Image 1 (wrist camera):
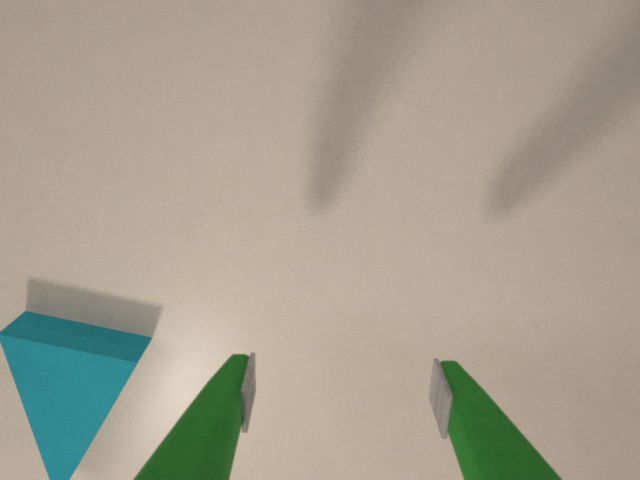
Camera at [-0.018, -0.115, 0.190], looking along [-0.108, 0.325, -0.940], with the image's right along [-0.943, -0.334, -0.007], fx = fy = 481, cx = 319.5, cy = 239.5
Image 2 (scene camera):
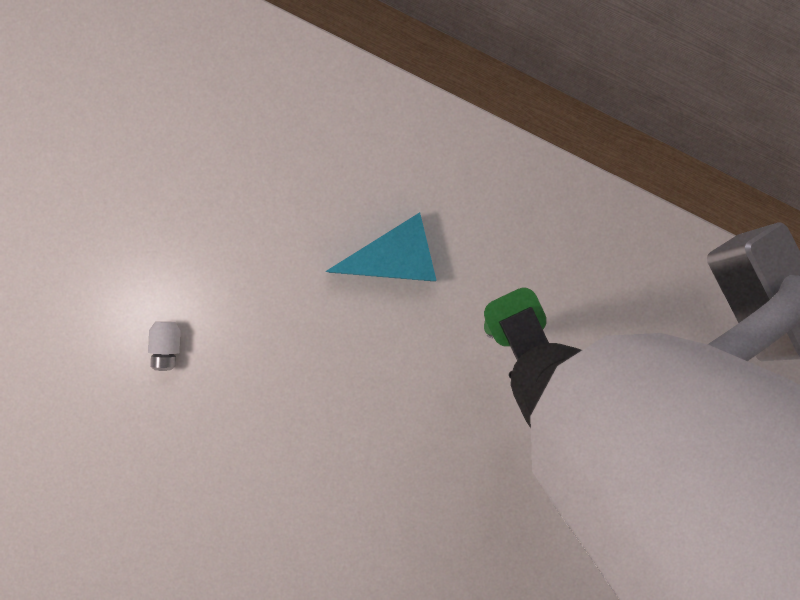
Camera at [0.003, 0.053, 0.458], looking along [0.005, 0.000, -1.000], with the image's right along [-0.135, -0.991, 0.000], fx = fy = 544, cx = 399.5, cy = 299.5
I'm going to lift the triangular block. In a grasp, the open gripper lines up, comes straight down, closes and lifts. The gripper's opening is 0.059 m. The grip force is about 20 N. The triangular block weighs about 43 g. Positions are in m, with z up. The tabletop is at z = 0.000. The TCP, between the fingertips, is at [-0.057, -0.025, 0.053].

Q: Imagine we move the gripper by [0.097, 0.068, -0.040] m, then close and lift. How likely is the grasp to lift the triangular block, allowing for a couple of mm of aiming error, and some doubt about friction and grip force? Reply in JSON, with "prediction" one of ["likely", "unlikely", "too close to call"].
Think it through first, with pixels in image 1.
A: Open fingertips: [10, 376] and [145, 380]
Their height above the table: 0.013 m
Way in: clear.
The fingers overlap it by 0.007 m from their tips.
Width at the pads: 0.049 m
Once gripped, the pads press on it about 20° from head-on.
Weight: about 43 g
Center of mass: [74, 389], 0.010 m horizontally from the middle of where it's gripped
The pads can hold that.
Answer: {"prediction": "likely"}

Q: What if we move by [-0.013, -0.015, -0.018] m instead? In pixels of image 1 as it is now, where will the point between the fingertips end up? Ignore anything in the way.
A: [388, 321]

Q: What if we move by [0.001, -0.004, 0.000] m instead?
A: [345, 363]
